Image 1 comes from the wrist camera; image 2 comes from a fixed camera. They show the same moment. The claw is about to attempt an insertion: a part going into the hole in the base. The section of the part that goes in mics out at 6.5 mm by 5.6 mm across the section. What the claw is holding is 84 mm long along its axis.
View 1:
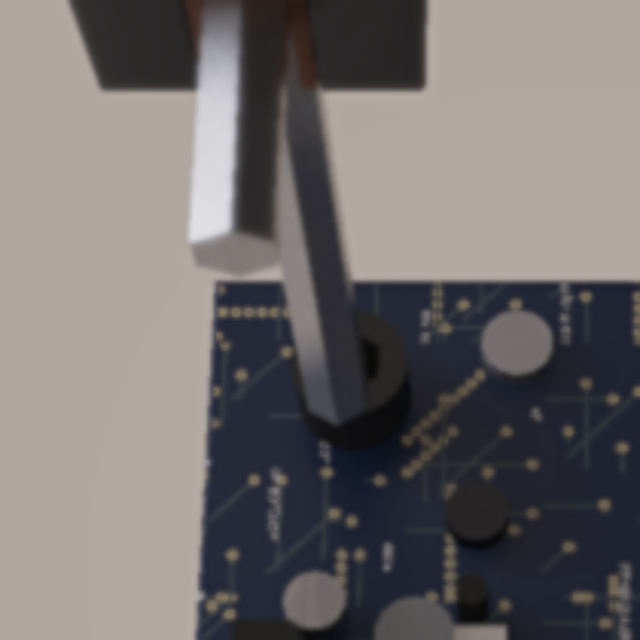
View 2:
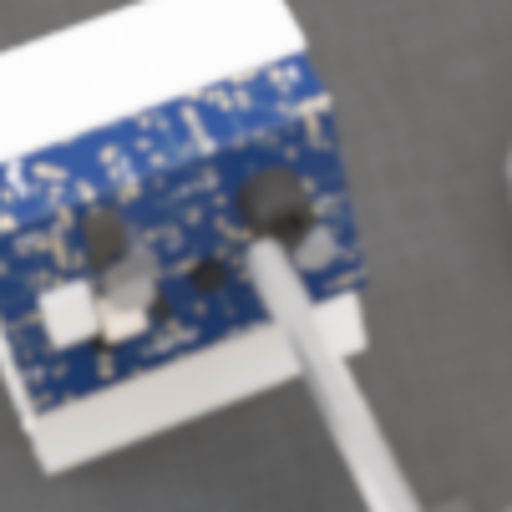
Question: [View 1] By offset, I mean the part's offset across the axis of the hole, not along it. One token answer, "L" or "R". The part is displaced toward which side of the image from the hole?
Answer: L

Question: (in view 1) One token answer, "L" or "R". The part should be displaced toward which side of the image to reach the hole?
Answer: R

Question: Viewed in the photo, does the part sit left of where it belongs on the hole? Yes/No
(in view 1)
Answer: Yes

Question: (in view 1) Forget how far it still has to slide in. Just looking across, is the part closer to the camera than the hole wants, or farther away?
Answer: closer

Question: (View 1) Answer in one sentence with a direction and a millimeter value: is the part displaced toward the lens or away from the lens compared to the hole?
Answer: It is displaced 6 mm toward the lens.

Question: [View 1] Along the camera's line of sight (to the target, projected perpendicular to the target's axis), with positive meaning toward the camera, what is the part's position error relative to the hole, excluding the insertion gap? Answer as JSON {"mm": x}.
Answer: {"mm": 6}
